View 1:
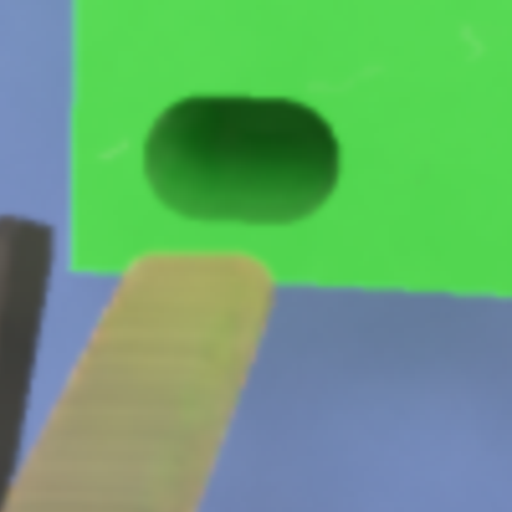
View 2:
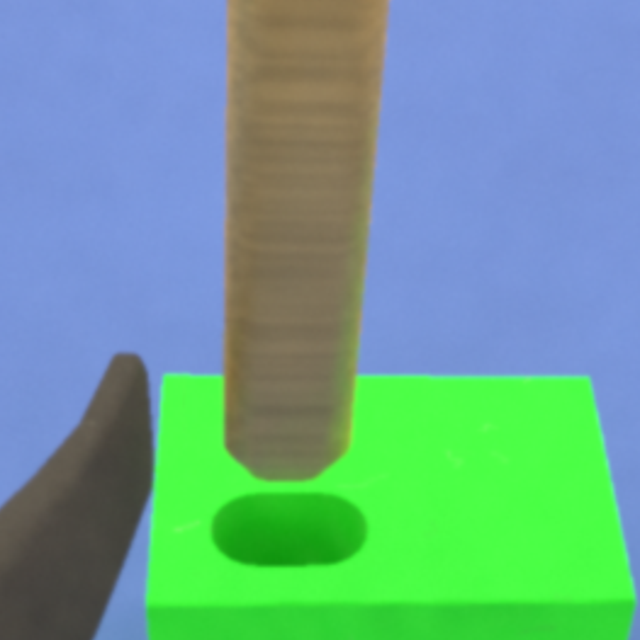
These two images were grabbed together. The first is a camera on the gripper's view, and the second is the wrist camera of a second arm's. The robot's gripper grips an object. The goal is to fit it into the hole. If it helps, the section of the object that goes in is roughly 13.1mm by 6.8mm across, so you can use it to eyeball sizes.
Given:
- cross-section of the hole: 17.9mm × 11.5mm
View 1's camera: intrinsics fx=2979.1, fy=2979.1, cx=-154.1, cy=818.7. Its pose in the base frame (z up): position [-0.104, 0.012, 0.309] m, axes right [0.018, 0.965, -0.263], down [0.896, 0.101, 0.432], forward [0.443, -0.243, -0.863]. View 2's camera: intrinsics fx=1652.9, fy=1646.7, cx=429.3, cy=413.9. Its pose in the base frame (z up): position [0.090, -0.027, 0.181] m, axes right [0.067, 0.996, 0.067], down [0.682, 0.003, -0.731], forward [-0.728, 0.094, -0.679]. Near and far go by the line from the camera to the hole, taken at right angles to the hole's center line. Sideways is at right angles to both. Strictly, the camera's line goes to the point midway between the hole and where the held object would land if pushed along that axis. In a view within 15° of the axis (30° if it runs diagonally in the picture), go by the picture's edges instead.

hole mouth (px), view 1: (241, 160)
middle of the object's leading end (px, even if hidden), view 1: (203, 277)
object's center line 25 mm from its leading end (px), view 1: (161, 372)
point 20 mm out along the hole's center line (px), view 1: (205, 217)
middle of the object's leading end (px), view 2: (285, 467)
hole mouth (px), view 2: (289, 528)
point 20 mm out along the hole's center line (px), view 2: (291, 398)
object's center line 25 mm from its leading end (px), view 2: (294, 282)
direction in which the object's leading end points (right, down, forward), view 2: [-0.09, 0.72, 0.69]
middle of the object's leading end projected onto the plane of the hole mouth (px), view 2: (284, 570)
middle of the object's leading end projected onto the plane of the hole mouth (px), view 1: (231, 229)
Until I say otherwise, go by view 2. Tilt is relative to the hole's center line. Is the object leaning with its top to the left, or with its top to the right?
Top to the right
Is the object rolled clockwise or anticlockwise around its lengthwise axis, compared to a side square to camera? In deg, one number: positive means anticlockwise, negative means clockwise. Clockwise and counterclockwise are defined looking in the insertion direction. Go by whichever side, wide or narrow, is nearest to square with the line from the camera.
4
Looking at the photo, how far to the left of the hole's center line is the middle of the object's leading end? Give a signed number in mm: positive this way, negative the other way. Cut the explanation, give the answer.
0.5
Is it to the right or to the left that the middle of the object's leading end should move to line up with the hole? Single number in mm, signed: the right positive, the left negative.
0.5
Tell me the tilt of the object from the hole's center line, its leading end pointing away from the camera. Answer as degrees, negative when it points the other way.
1
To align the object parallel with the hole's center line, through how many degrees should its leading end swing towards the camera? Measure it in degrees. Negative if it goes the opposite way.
1
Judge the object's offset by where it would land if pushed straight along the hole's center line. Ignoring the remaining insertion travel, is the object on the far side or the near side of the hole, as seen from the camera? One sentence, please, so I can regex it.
It is on the near side.
